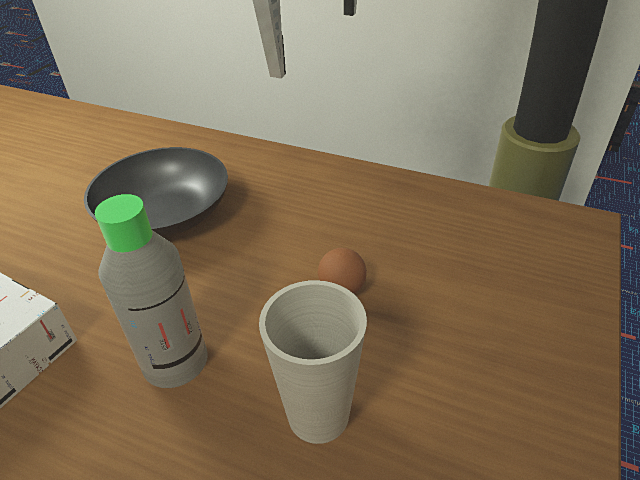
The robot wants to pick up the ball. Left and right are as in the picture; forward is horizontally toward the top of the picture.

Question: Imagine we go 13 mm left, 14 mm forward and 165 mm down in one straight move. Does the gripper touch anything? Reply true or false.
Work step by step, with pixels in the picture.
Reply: Path of the gripper's tip: [317, 41] to [309, 220]
Height above the table: 212 mm to 47 mm
Nothing is in the way.
Answer: false
